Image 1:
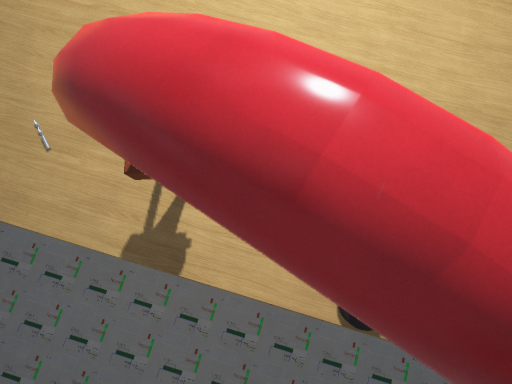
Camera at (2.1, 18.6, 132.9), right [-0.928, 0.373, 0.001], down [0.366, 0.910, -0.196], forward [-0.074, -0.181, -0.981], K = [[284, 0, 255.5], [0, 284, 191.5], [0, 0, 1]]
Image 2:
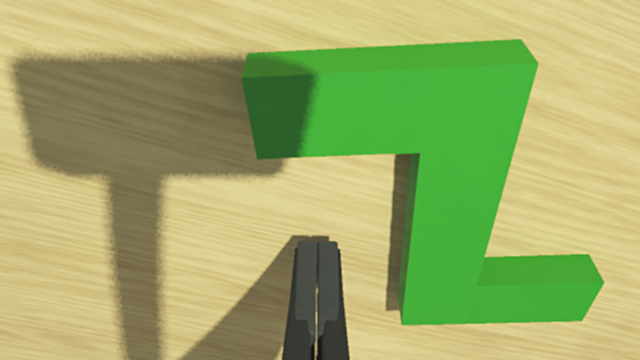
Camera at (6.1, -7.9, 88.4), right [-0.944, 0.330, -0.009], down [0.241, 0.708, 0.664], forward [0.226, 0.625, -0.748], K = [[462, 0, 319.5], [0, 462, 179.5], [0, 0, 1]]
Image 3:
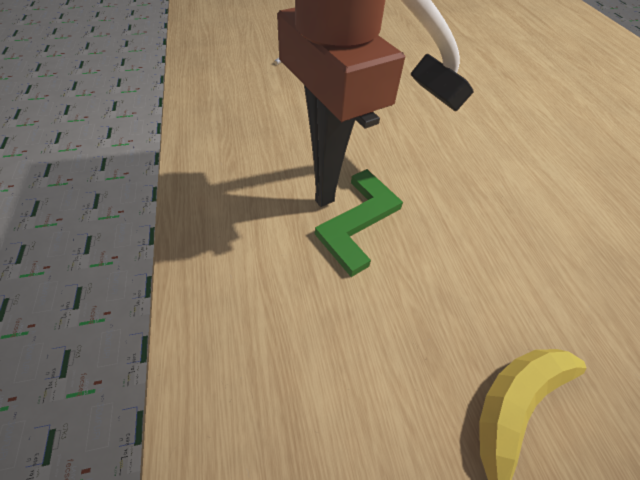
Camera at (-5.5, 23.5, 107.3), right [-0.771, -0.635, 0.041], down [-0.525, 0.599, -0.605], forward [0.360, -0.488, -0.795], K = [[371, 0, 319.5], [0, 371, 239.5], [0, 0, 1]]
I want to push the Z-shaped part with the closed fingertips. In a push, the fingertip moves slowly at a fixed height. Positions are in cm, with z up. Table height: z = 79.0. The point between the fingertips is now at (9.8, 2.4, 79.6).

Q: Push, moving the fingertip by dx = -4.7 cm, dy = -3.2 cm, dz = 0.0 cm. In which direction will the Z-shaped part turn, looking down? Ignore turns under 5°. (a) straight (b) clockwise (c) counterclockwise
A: b

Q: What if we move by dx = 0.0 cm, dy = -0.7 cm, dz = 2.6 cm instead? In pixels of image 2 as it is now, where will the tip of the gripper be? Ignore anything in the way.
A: (306, 323)

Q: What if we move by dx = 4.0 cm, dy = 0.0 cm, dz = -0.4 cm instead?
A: (201, 274)
